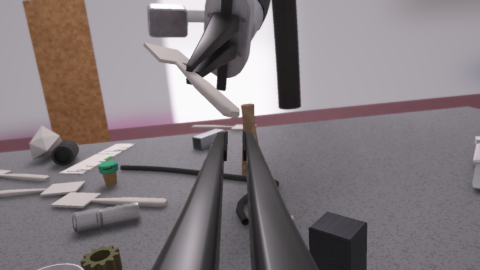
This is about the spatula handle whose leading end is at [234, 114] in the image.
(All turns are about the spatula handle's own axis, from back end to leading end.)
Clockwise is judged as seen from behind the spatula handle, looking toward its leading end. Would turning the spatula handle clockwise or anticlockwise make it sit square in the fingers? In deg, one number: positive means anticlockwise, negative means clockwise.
-16
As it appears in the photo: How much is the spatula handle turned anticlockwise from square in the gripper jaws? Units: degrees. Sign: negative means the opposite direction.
-16
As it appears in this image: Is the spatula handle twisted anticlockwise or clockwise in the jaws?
clockwise
